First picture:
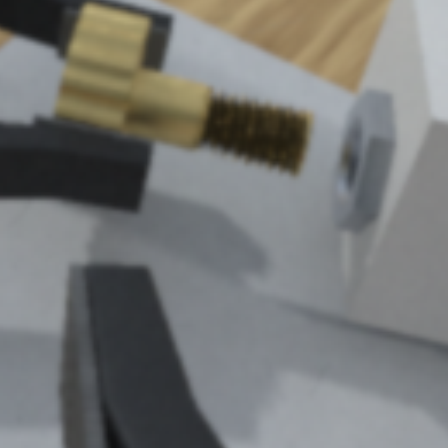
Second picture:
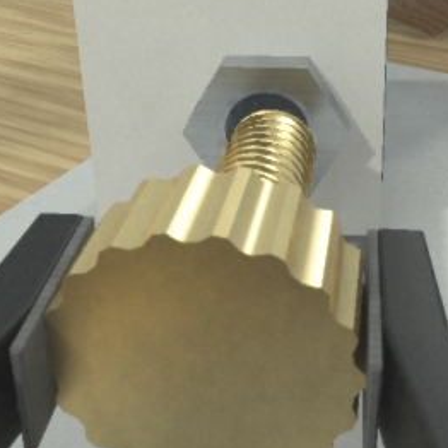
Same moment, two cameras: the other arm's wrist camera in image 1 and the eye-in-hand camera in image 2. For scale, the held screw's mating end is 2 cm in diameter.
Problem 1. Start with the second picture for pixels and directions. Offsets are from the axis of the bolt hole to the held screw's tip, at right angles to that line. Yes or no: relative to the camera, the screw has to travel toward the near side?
No

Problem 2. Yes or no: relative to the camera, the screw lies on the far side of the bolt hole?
No

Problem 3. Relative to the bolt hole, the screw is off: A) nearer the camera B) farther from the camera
A

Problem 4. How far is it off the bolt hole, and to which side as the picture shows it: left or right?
2.3 mm to the right

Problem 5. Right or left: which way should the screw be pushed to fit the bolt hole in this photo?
It should be pushed to the left.

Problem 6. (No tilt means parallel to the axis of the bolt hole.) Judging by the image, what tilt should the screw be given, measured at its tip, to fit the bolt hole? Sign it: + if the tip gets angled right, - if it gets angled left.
-3°

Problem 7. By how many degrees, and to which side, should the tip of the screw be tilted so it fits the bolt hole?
3° to the left

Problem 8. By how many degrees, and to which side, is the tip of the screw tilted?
3° to the right
